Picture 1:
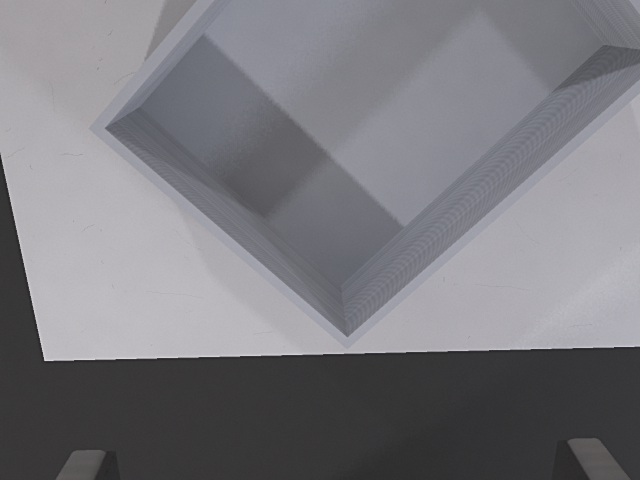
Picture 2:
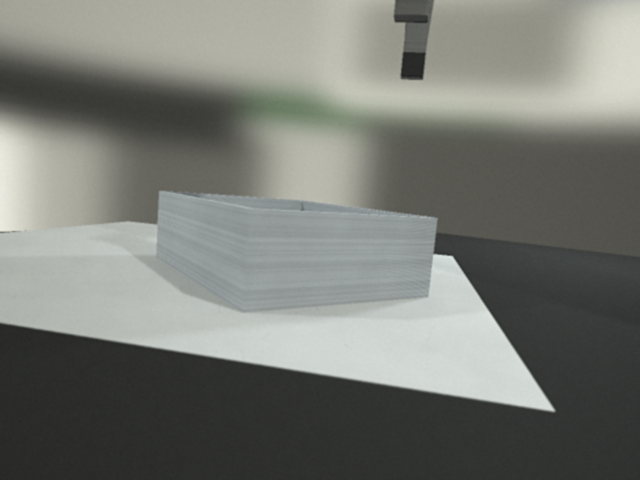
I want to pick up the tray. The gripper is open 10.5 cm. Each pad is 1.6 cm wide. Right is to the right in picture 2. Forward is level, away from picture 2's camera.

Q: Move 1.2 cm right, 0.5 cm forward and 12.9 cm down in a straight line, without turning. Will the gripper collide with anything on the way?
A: No.
